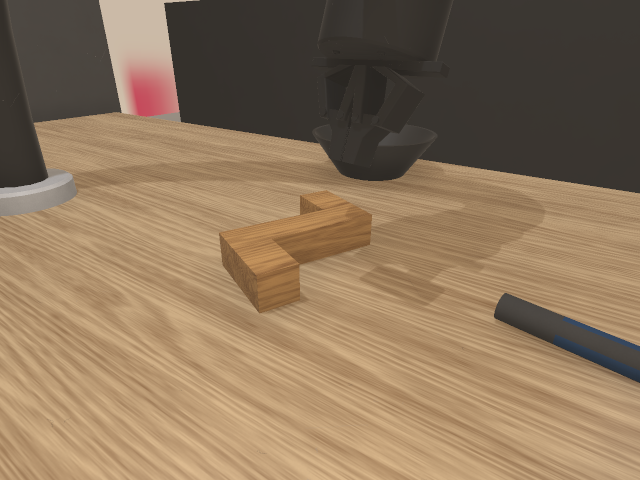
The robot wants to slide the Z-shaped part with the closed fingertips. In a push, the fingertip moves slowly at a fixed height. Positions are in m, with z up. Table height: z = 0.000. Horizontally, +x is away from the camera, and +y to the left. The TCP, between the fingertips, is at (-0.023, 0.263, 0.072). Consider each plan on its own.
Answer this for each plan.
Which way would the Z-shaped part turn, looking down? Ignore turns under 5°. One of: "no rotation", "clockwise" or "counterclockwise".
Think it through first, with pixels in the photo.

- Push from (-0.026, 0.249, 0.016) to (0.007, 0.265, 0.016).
Center of mass: (299, 239)
Path: (366, 240) to (341, 222)
Looking along the push, its line passes 0.039 m right of the center of mass.
Pushing on the right turns it counterclockwise.
Answer: counterclockwise

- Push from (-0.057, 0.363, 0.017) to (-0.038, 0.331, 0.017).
Center of mass: (299, 239)
Path: (193, 259) to (248, 246)
The line of the push goes through the center of mass.
That leaves almost no lever to turn it.
Answer: no rotation
